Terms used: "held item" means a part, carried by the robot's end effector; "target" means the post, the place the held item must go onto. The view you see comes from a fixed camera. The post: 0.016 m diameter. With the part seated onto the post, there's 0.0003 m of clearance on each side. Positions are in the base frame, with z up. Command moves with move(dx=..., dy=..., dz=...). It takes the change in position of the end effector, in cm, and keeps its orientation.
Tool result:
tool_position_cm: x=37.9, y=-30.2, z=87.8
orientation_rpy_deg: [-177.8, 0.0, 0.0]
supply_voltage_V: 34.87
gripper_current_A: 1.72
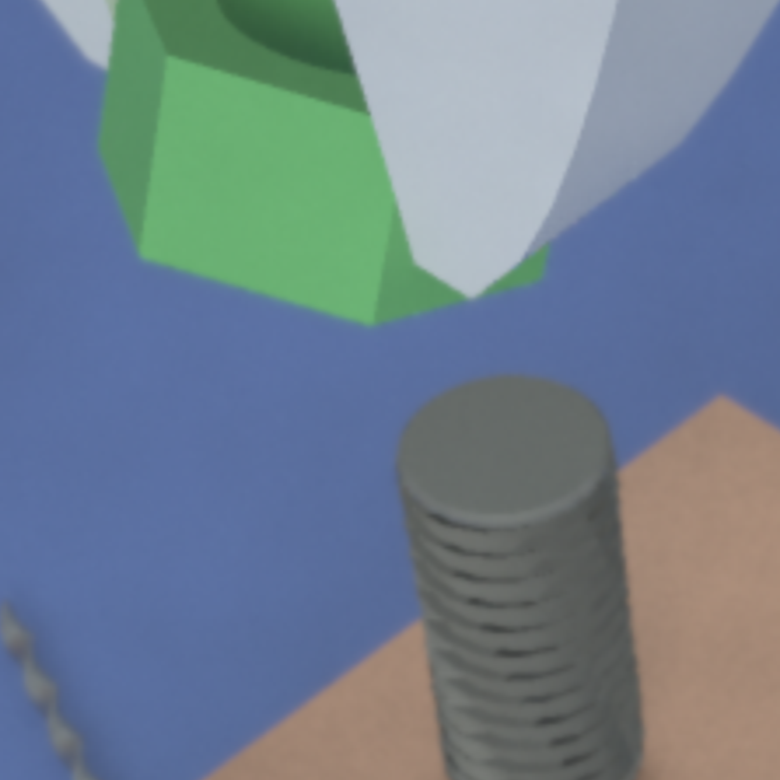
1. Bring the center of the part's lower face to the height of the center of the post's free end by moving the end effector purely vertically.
move(dx=0.0, dy=0.0, dz=-2.9)
